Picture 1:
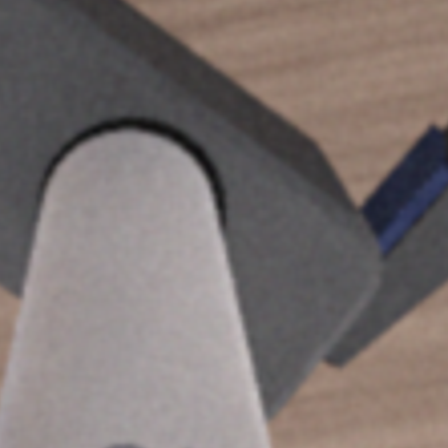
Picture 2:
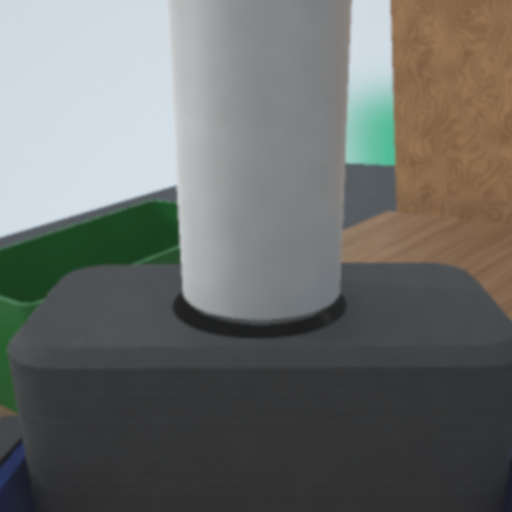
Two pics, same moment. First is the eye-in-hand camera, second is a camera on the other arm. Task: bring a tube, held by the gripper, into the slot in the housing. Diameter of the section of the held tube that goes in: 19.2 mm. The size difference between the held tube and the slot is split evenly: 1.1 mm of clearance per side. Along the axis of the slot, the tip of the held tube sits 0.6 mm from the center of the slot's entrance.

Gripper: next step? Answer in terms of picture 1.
It's lined up and straight, so slide it straight in.
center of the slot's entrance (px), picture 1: x=131, y=211
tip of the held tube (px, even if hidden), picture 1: x=128, y=214
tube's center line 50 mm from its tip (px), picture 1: x=128, y=348
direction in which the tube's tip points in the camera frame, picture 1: [0.03, -0.29, 0.96]
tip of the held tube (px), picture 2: x=261, y=296
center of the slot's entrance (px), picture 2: x=259, y=302
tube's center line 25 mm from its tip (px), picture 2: x=259, y=81
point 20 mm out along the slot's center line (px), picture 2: x=257, y=135
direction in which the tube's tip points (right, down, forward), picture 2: [0.02, 0.92, 0.40]
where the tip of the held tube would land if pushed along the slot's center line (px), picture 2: x=261, y=300
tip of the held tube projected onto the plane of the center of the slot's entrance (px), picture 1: x=127, y=212
